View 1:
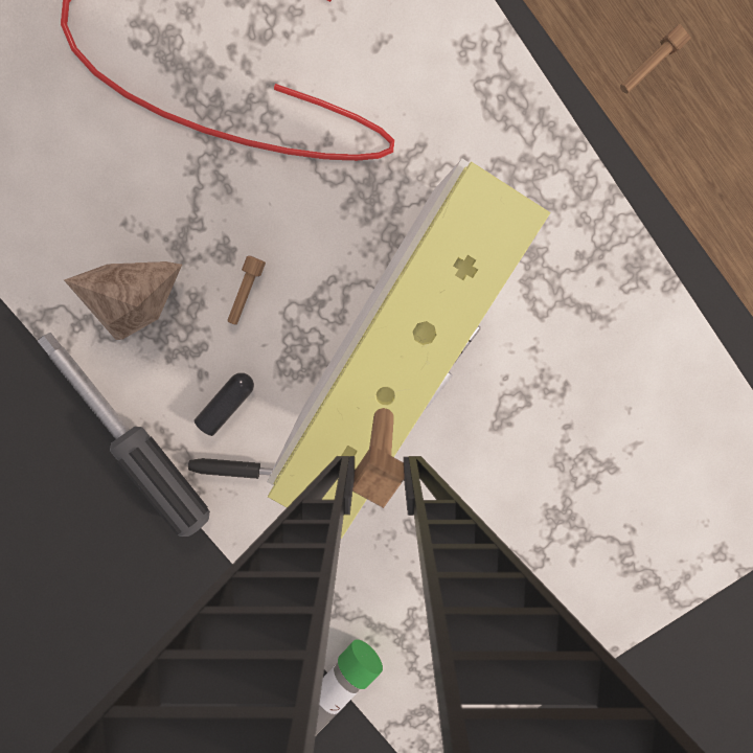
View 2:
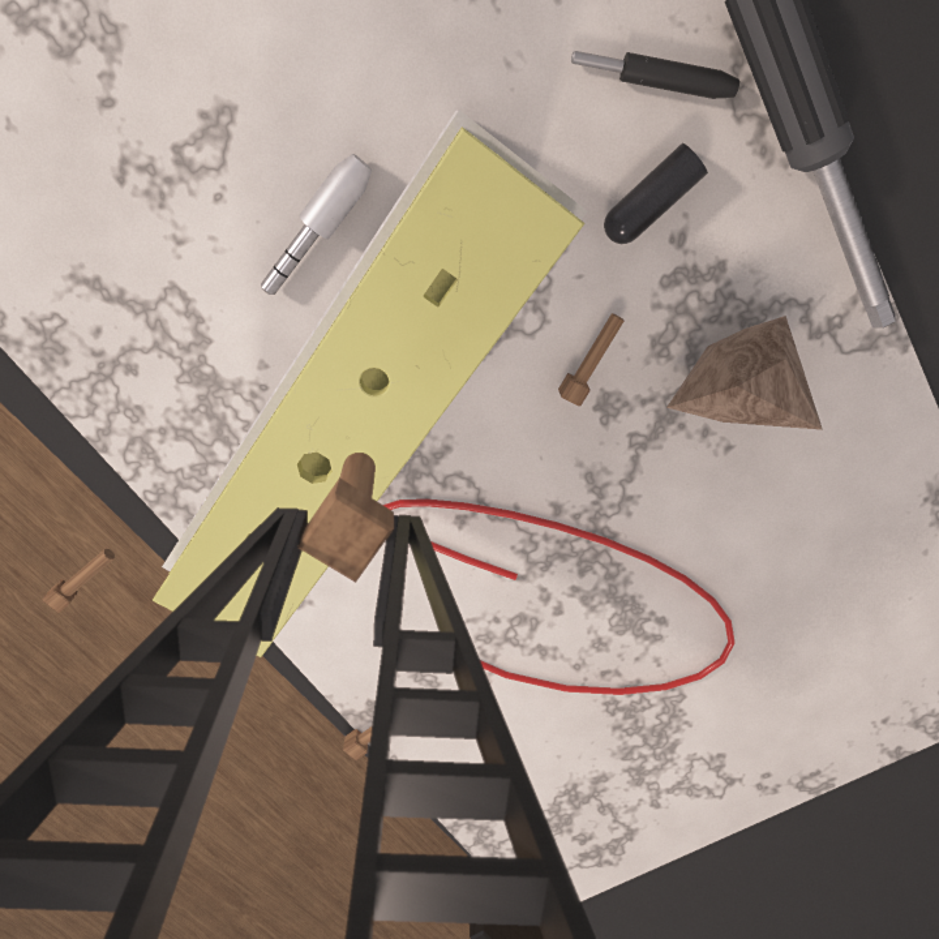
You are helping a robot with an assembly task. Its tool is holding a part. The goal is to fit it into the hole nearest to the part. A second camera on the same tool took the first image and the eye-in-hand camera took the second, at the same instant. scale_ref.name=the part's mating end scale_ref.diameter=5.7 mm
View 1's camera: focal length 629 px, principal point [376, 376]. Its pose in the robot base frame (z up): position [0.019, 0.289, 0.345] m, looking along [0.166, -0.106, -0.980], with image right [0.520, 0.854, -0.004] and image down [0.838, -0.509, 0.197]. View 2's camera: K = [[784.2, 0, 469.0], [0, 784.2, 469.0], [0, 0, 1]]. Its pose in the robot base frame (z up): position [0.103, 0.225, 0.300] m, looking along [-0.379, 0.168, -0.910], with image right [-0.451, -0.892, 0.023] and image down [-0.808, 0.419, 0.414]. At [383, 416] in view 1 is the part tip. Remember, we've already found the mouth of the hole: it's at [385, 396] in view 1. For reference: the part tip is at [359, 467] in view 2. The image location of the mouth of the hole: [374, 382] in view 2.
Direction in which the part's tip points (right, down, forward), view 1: [0.05, -0.36, 0.93]
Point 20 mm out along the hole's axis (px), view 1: [385, 410]
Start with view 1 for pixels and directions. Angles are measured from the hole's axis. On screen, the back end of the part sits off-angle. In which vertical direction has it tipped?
Down
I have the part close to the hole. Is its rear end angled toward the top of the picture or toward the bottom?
Bottom
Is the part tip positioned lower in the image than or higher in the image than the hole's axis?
Higher
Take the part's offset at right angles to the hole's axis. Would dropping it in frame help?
Yes
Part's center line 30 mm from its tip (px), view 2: [348, 522]
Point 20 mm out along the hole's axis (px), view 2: [365, 413]
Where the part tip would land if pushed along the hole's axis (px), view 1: [382, 387]
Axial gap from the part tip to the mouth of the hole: 38.9 mm
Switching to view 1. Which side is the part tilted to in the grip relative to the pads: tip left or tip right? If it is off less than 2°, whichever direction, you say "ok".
Right
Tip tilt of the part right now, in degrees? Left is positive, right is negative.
-3°
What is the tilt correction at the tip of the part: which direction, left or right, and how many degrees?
Left, 3°
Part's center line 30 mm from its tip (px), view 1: [378, 469]
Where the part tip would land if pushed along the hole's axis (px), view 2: [377, 395]
